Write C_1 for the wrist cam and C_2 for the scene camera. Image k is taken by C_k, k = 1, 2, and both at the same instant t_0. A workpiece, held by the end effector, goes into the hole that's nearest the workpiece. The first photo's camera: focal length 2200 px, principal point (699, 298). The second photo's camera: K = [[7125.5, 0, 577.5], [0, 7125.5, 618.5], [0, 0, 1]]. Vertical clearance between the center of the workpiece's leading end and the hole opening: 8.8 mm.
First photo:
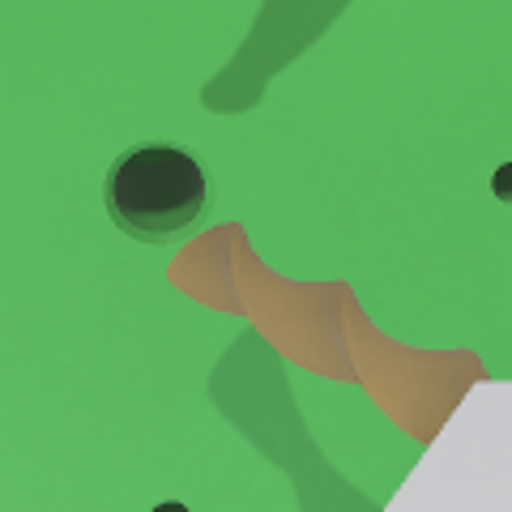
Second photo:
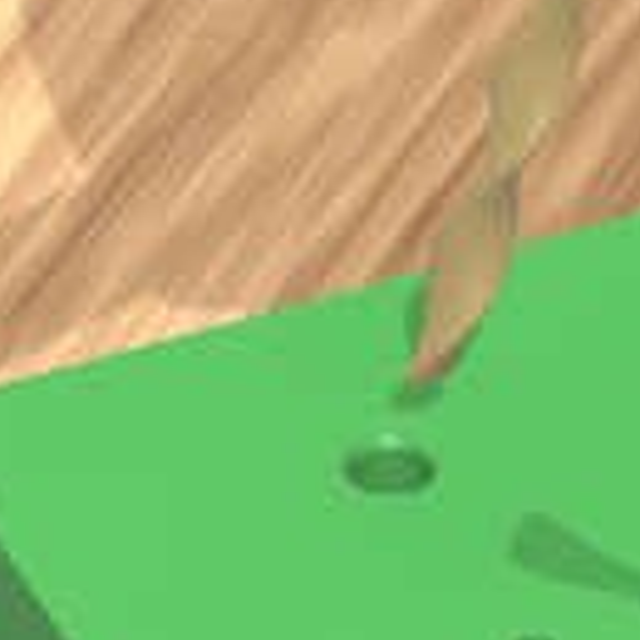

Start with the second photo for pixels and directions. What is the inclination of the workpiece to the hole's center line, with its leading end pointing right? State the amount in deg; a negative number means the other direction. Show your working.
Leading end at (429, 370)
20 mm back along its center line: (515, 127)
If it were straight, that would be at (423, 137)
The difference has a component of 92.7 px right
At about 14.19 px/mm, that's 92.7 / 14.19 = 6.5 mm
Its tail end leans asin(6.5 / 20) = 19° that way, so its leading end points left
Final answer: -19

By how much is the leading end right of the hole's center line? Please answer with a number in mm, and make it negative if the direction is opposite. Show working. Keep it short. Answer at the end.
Leading end at (429, 370), hole at (391, 464)
Gap along the axis ≈ 8.8 mm
Pushed straight in, it lands at (431, 469)
Its miss has a component of 39.4 px right
Scale that way ≈ 13.76 px/mm
Offset = 39.4 / 13.76 = 2.9 mm
Final answer: 2.9

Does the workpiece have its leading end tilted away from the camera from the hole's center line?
no
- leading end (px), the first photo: (203, 253)
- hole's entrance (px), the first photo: (160, 192)
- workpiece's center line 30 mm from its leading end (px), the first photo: (432, 387)
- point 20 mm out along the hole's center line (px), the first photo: (174, 280)
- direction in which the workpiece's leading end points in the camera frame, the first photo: [-0.60, -0.27, 0.76]
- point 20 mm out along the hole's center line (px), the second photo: (385, 236)
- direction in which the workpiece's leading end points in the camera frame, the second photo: [-0.31, 0.84, 0.43]
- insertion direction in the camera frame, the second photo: [0.01, 0.80, 0.60]
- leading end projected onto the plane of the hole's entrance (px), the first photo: (195, 216)
